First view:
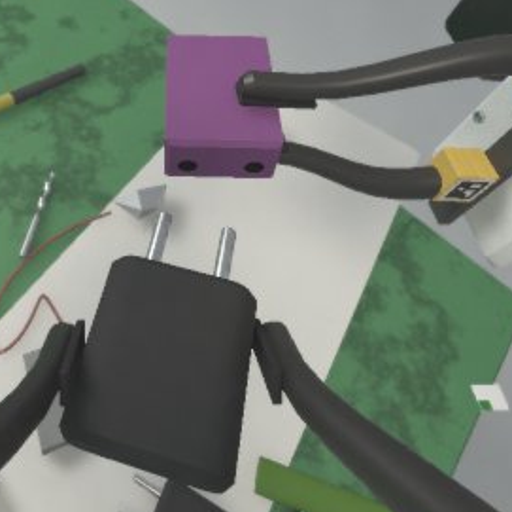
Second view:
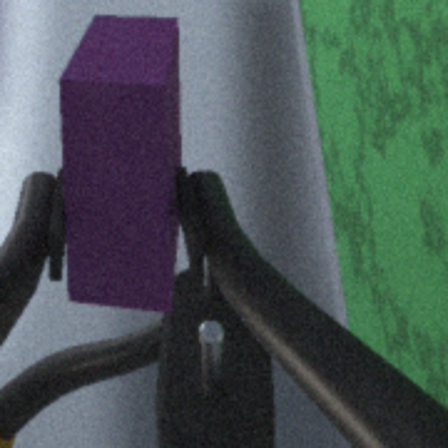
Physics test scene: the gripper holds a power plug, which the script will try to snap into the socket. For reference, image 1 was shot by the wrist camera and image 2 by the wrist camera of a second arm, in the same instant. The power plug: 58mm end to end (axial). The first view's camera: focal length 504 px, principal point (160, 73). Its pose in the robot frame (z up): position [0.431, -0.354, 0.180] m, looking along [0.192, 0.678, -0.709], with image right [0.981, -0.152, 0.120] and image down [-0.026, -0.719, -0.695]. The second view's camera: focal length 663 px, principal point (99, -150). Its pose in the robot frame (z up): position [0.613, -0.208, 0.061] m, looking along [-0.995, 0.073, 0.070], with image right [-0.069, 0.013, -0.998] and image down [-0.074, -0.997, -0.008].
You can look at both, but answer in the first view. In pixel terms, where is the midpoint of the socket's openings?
(220, 166)
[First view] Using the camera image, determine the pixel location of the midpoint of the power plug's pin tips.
(197, 222)
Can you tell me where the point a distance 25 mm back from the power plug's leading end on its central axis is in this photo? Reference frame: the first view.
(177, 309)
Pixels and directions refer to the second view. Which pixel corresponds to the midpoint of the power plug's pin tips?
(212, 283)
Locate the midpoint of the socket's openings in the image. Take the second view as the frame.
(141, 251)
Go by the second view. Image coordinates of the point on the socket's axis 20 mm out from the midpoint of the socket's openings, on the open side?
(144, 343)
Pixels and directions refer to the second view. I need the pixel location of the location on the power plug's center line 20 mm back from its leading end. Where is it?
(214, 352)
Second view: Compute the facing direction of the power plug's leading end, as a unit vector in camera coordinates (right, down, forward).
[-0.08, -0.94, -0.32]
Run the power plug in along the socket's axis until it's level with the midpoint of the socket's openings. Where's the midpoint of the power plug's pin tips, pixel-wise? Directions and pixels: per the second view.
(211, 237)
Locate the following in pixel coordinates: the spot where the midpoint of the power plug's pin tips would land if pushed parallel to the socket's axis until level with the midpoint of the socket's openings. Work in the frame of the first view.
(196, 190)
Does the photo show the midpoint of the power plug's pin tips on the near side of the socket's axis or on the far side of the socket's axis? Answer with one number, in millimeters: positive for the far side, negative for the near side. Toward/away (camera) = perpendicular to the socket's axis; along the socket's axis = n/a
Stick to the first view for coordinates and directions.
13.1
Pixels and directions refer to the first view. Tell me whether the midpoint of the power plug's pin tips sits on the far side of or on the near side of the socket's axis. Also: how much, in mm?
13.1 mm to the far side
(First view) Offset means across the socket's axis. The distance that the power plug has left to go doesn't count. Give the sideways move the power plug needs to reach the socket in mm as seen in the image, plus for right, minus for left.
+7.5 mm
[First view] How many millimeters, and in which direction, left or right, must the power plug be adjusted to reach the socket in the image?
7.5 mm, right
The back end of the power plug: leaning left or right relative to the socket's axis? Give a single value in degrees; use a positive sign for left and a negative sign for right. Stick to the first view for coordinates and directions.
13
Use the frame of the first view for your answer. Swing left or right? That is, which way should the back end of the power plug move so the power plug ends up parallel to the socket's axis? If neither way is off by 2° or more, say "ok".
right
